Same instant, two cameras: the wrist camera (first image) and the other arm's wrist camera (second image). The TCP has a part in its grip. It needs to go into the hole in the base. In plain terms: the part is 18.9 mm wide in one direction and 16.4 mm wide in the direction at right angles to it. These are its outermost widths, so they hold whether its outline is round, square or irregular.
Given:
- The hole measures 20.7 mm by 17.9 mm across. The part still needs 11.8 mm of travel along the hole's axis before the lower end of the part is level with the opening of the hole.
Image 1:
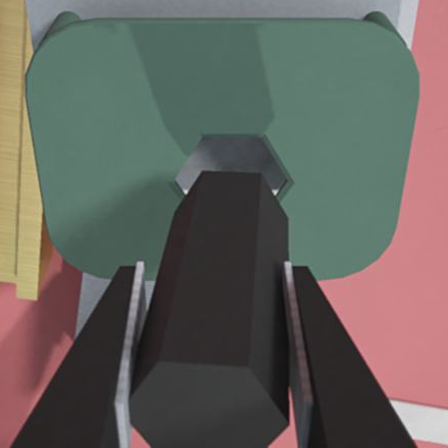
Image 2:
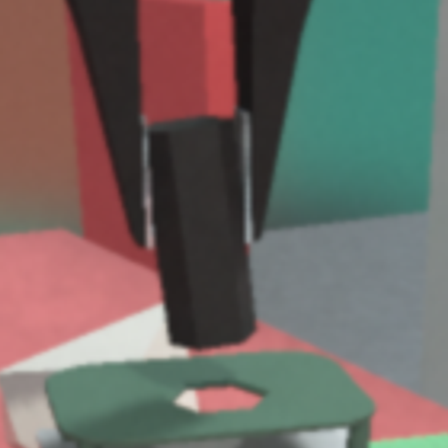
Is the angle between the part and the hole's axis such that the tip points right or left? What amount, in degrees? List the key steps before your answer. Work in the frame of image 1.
Tip at [231, 215]
30 mm back along its center line: [213, 345]
If it were straight, that would be at [236, 350]
The difference has a component of 22.5 px left
At about 7.99 px/mm, that's 22.5 / 7.99 = 2.8 mm
Its back end leans asin(2.8 / 30) = 5° that way, so its tip points right
So: 5 degrees right

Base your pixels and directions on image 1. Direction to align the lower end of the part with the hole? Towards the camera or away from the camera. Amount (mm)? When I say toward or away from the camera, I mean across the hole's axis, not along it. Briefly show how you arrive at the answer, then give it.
Image 1: tip at [231, 215], hole at [231, 182]
Image 2: tip at [213, 337], hole at [217, 394]
Let g be the gap along the axis, d the offset away from image 1's camera, and s the offset to the right in image 1
s ≈ -0.3 mm
In image 1 it looks 5.3 mm out along the axis: 0.52 g + 0.85 d = 5.3
In image 2 it looks 11.5 mm out along the axis: 0.95 g - 0.29 d + 0.07 s = 11.5
Solving: g = 11.8 mm, d = -1.0 mm
So: 1.0 mm away

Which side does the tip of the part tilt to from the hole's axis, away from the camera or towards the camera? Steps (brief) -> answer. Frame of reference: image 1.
Tip at [231, 215]
30 mm back along its center line: [213, 345]
If it were straight, that would be at [236, 350]
The difference has a component of 4.8 px towards the camera
At about 5.79 px/mm, that's 4.8 / 5.79 = 0.8 mm
Its back end leans asin(0.8 / 30) = 2° that way, so its tip points away from the camera
So: away
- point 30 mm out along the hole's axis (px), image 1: [236, 293]
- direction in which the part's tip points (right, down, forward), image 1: [0.10, -0.49, 0.87]
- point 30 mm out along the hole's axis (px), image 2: [213, 247]
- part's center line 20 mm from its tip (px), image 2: [200, 238]
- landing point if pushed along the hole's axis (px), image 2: [215, 393]
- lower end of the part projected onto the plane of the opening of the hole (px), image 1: [229, 178]

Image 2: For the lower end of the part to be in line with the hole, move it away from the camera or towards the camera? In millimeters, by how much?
0.9 mm towards

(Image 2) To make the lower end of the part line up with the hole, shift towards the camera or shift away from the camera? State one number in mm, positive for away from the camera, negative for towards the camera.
-0.9
